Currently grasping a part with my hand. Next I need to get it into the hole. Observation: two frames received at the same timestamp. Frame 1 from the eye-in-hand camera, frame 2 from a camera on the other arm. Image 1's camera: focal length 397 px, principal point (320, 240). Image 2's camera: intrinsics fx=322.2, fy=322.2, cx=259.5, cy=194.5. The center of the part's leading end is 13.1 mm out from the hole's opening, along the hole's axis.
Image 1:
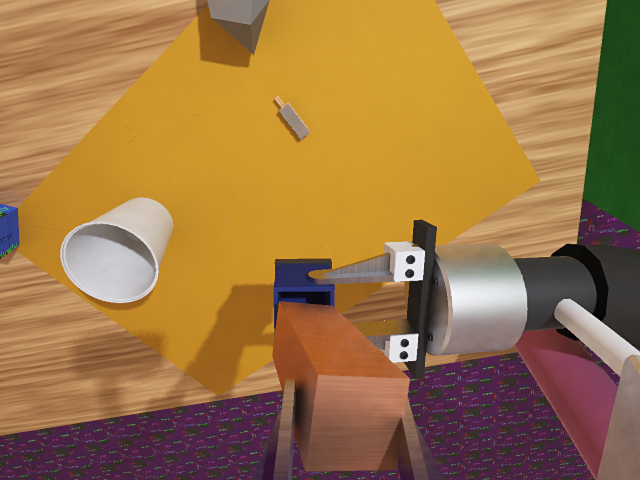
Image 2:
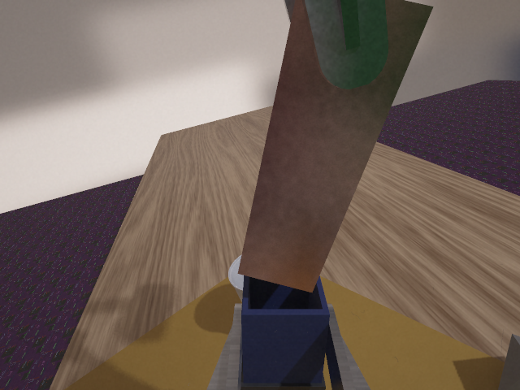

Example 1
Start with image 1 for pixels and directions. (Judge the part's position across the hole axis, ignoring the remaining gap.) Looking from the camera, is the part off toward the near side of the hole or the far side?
Far side
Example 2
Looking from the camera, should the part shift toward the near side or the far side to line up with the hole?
Near side
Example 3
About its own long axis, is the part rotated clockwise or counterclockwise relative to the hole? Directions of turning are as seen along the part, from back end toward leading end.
clockwise
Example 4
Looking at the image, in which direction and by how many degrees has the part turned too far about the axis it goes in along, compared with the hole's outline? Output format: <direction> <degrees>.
clockwise 9
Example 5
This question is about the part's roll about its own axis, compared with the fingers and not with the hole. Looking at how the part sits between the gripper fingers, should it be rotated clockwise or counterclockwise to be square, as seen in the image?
Counterclockwise
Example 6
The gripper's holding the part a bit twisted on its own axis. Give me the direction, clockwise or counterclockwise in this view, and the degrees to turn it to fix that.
Counterclockwise, 7°
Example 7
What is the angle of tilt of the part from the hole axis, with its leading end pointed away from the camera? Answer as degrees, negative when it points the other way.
10
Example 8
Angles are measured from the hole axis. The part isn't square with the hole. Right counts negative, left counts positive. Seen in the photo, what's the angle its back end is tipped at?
-10°
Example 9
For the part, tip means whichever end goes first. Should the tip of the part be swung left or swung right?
It should be swung right.
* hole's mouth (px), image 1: (304, 315)
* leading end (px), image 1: (302, 330)
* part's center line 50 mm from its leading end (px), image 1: (325, 368)
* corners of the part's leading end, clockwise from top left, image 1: (279, 301), (332, 305), (325, 358), (272, 355)
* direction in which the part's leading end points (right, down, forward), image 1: [-0.22, -0.07, 0.97]
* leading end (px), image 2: (279, 256)
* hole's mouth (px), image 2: (282, 284)
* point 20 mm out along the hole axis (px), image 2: (284, 243)
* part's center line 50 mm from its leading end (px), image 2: (313, 144)
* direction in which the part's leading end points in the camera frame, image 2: [-0.18, 0.81, 0.56]
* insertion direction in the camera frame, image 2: [0.00, 0.91, 0.42]
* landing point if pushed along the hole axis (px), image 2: (278, 282)
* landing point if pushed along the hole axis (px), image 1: (302, 318)
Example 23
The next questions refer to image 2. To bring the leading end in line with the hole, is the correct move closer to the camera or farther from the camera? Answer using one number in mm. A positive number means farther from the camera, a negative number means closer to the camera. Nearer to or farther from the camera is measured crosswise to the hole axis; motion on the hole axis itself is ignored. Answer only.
-0.8
